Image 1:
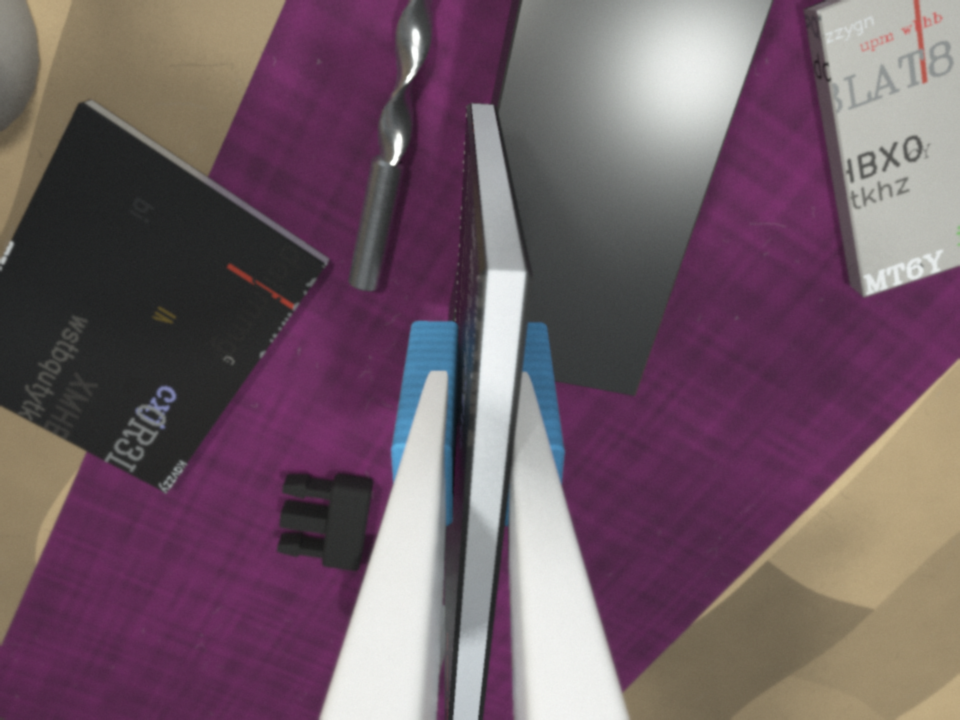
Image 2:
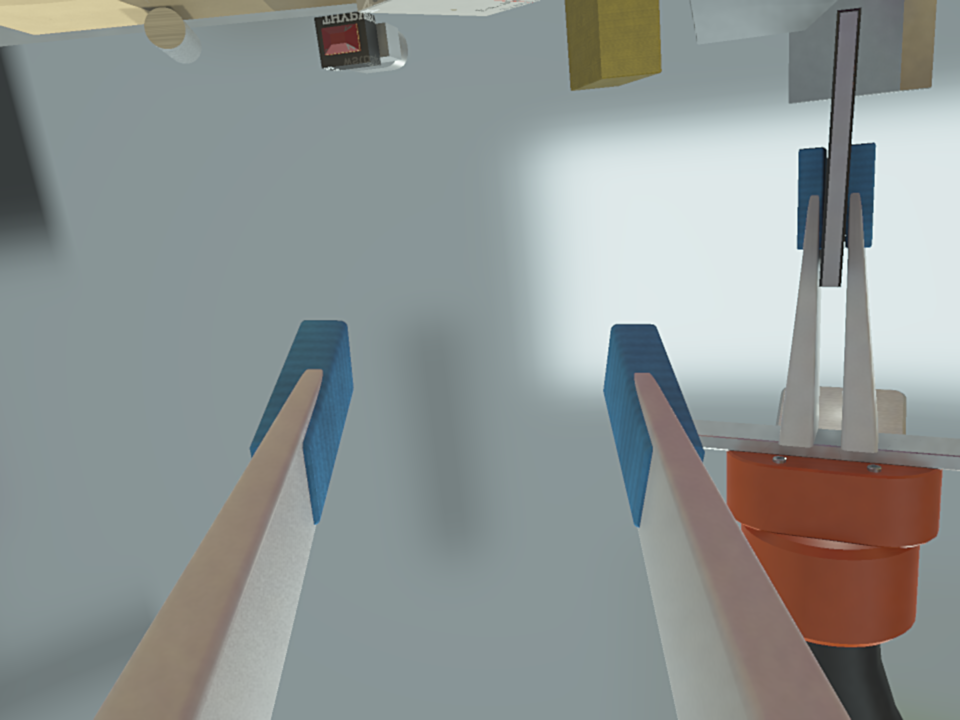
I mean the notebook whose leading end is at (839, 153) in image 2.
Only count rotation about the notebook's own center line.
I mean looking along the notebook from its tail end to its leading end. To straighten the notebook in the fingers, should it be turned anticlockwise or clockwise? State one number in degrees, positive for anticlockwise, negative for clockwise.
-2
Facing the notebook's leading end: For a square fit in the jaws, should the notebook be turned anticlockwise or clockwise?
anticlockwise
